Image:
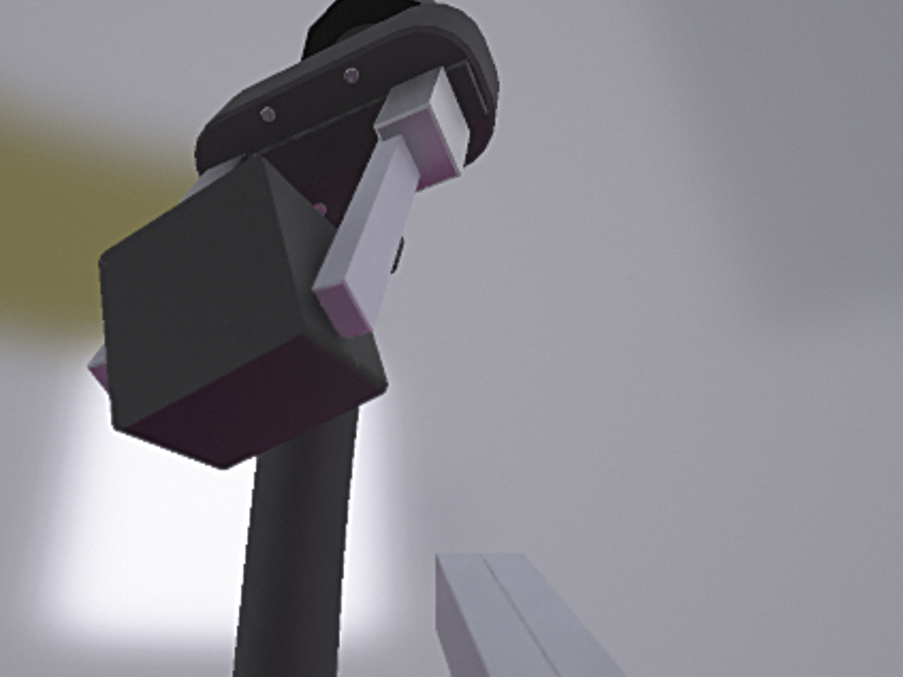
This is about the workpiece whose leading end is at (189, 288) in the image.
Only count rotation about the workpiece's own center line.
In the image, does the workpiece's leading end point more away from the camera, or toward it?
toward
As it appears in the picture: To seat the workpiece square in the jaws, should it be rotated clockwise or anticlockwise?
clockwise
